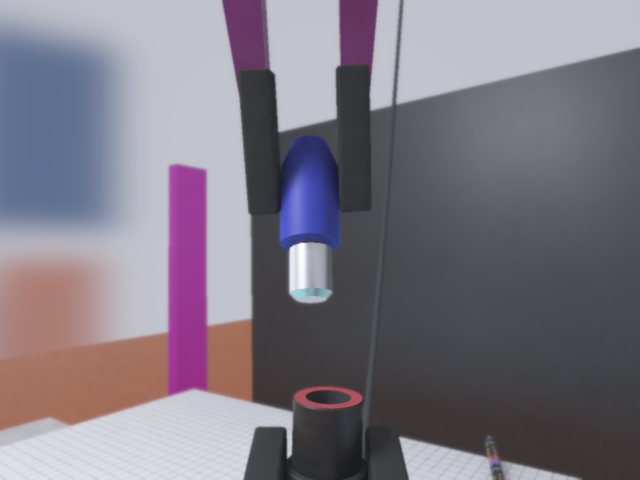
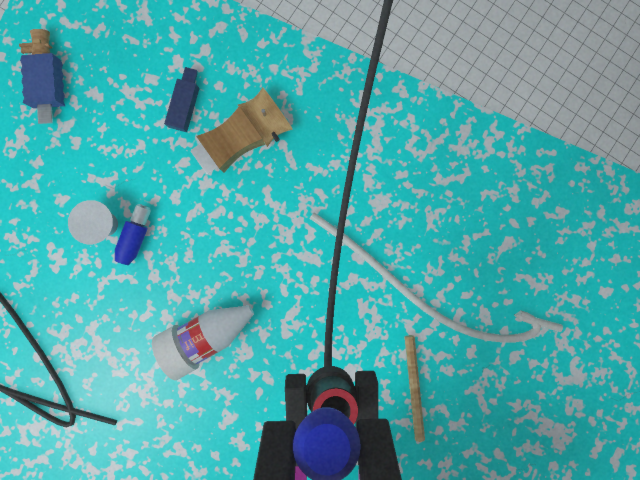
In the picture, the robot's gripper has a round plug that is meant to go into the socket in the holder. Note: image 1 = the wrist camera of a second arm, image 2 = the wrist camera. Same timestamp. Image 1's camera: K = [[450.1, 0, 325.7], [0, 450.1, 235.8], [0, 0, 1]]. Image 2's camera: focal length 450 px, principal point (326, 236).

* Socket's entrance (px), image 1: (328, 396)
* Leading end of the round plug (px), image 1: (311, 299)
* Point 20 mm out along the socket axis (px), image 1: (330, 309)
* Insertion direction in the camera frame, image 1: [-0.03, 1.00, -0.04]
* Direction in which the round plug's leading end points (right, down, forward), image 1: [0.02, 0.94, -0.35]
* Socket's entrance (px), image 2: (335, 411)
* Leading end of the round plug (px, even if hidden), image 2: (326, 433)
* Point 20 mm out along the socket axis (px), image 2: (341, 435)
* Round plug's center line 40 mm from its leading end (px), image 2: (326, 448)
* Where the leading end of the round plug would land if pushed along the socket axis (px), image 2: (321, 407)
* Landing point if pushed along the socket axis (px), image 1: (308, 394)

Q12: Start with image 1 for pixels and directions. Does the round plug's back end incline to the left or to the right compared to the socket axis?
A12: Left

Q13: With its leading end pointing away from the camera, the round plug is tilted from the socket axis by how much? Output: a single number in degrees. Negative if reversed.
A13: -18.0

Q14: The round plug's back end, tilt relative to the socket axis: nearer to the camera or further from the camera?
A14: Further

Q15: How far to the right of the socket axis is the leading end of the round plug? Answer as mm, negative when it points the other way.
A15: -4.6

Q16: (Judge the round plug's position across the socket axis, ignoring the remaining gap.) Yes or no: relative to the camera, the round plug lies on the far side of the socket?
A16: Yes

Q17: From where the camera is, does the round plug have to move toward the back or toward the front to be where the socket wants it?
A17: front
